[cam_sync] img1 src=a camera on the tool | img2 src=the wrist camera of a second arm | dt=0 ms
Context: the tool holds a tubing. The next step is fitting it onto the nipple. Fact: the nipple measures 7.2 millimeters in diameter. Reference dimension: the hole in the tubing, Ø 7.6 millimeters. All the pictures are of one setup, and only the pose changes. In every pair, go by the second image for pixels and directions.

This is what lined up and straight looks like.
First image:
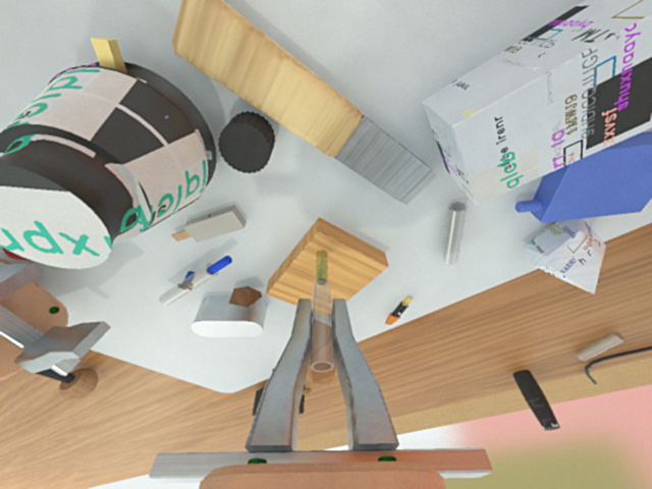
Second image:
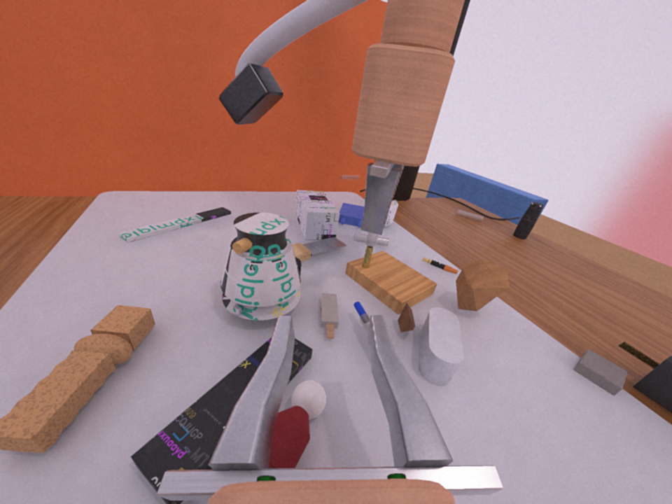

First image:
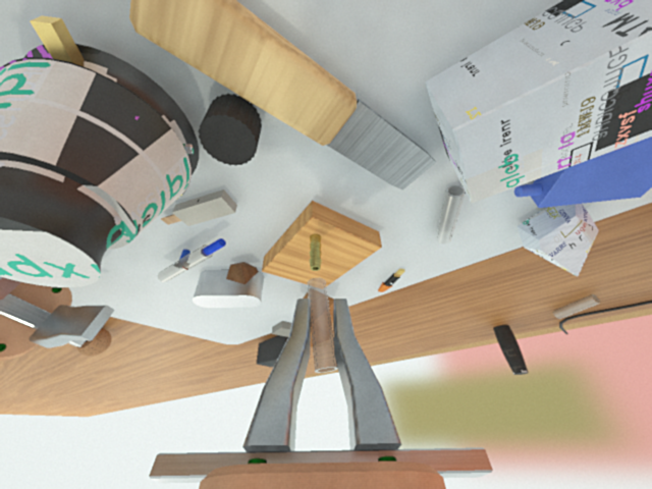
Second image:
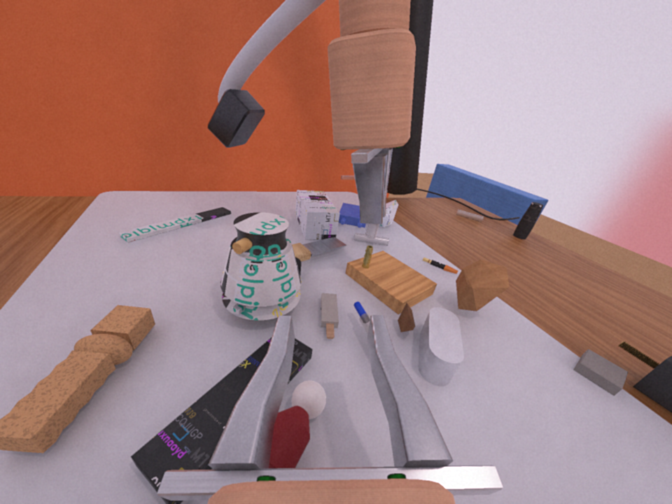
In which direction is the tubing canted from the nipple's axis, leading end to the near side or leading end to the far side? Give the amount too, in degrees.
Near side, 6°
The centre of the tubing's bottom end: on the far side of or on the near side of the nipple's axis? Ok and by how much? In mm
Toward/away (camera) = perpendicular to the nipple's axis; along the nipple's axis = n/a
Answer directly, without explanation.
Far side, 0.6 mm
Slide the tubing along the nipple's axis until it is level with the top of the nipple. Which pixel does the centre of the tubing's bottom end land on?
(368, 246)
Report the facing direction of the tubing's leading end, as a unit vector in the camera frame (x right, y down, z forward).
[-0.16, 0.88, 0.44]
